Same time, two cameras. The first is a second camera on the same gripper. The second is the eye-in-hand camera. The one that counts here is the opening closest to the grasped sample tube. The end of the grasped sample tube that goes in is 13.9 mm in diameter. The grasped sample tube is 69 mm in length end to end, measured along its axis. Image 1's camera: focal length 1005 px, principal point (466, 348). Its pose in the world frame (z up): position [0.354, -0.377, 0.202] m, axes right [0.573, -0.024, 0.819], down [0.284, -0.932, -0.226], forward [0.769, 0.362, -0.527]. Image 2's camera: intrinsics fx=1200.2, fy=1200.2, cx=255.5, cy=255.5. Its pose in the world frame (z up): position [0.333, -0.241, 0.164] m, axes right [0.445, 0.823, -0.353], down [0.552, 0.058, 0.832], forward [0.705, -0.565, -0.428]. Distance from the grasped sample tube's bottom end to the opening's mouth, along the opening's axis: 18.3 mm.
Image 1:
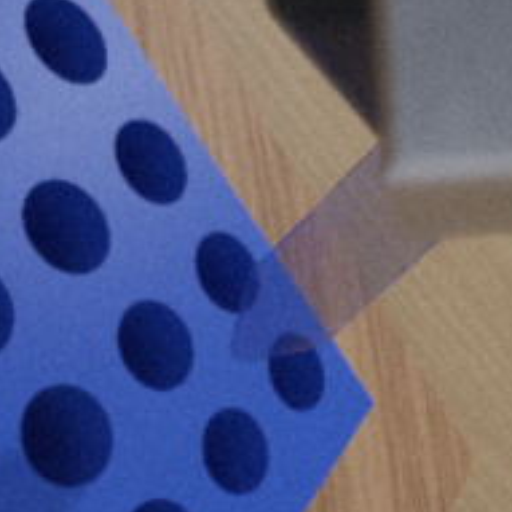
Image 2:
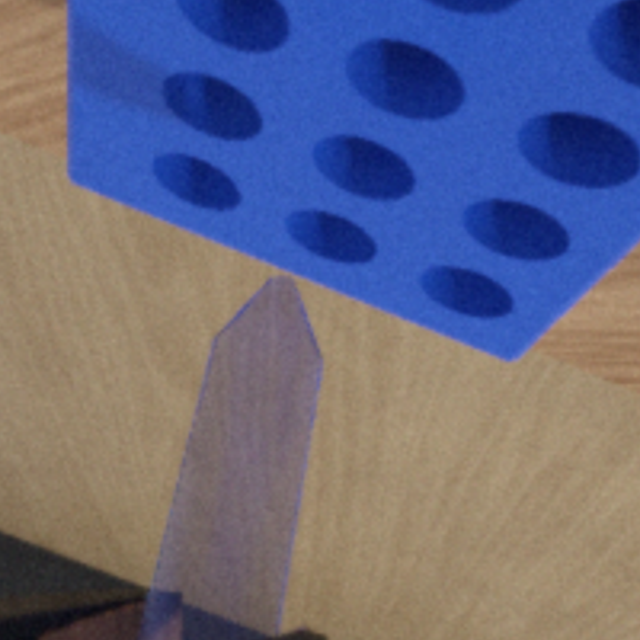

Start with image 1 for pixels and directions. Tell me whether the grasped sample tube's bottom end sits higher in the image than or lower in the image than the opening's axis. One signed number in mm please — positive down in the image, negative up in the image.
5

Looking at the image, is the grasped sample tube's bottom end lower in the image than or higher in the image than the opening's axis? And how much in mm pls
Lower, 5 mm

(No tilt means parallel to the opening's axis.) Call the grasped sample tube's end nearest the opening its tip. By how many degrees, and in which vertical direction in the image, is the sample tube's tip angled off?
19° down

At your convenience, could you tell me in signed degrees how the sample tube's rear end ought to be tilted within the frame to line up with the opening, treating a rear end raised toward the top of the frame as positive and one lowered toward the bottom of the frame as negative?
-19°

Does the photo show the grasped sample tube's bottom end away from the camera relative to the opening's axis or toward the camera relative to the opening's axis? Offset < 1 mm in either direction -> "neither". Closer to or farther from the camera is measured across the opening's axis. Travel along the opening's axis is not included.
Toward

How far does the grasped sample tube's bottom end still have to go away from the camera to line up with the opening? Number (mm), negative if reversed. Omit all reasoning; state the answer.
2

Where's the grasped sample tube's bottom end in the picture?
(240, 352)

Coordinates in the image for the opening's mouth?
(156, 345)

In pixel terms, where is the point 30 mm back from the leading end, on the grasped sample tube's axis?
(372, 227)

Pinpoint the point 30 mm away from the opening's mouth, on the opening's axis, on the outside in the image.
(300, 295)

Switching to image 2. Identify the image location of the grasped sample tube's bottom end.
(282, 283)

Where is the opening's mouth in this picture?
(363, 169)

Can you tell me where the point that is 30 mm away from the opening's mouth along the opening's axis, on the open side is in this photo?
(285, 366)

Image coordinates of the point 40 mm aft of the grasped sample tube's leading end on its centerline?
(225, 557)

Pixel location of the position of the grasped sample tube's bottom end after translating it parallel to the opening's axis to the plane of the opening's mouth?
(328, 170)

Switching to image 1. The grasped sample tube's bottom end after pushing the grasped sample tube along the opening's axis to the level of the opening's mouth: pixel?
(155, 379)

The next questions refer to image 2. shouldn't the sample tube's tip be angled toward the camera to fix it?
yes

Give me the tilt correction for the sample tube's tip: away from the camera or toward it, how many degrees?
Toward the camera, 18°
